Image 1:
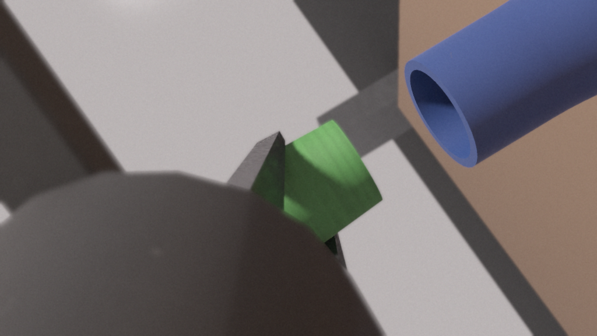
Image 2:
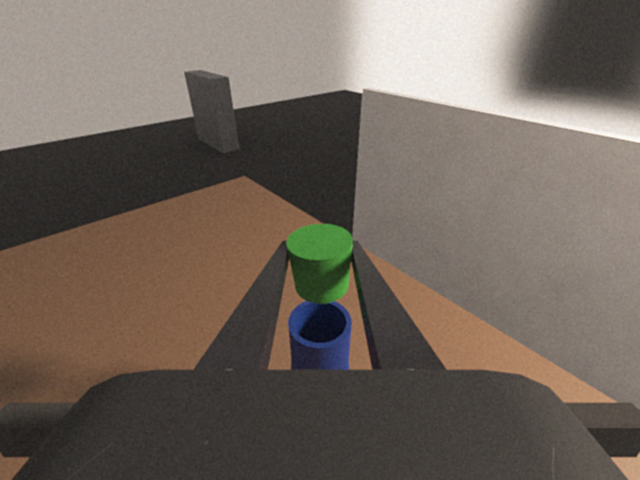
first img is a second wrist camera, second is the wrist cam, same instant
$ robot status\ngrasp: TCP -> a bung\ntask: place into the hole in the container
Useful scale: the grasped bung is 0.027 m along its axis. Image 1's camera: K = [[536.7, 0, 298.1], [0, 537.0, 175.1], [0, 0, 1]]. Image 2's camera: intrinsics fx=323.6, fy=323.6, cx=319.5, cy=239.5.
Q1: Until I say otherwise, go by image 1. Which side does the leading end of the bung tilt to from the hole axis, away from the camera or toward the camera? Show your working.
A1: If it were straight, the bung would be seen about 82° from end-on
It's seen about 85° from end-on
Its rear end leans 85 - 82 = 3° away from the camera, so its leading end points toward the camera
So: Toward

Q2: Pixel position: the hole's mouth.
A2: [438, 114]

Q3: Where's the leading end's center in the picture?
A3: [356, 160]

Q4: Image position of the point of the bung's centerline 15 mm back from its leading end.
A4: [312, 188]

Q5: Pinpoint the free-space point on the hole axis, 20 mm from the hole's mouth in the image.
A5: [379, 150]

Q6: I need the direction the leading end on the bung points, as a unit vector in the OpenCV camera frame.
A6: [0.85, -0.53, -0.02]

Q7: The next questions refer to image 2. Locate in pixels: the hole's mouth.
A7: [319, 321]

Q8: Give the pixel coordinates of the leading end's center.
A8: [321, 284]

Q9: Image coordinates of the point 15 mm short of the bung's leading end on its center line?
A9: [320, 261]

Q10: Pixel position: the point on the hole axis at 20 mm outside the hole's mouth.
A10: [319, 295]

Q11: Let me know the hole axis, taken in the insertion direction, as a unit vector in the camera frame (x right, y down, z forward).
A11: [0.00, 0.82, 0.57]

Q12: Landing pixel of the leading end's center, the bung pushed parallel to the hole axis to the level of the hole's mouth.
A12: [321, 320]

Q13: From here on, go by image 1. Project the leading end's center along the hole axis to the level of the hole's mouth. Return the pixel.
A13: [437, 111]

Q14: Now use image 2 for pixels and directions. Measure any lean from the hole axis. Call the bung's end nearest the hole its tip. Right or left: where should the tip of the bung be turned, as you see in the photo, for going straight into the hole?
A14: left

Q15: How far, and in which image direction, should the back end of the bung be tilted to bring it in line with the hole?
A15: 2° to the right

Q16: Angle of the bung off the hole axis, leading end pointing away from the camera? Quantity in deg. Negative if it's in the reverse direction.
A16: -2

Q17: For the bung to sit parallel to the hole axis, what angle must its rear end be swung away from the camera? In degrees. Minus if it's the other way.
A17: -2
